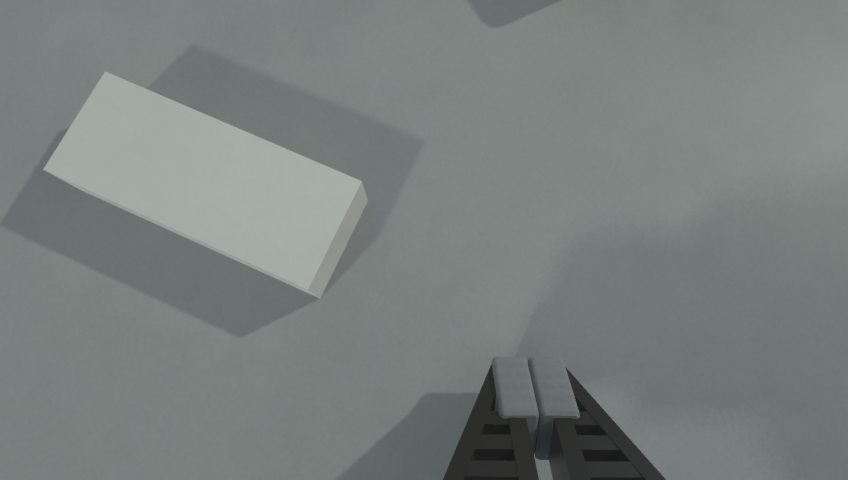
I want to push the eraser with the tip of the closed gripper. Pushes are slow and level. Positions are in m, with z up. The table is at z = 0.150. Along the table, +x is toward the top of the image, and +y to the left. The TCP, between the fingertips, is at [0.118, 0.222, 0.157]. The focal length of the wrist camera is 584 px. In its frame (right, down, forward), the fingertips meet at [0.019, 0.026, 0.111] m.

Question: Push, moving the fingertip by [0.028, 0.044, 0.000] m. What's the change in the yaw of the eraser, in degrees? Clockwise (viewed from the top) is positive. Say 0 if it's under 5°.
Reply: 0

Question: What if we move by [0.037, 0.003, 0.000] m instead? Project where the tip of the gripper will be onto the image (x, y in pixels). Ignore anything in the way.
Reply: [502, 190]

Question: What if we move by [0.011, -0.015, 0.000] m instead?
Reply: [602, 320]

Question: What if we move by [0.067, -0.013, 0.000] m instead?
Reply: [573, 58]
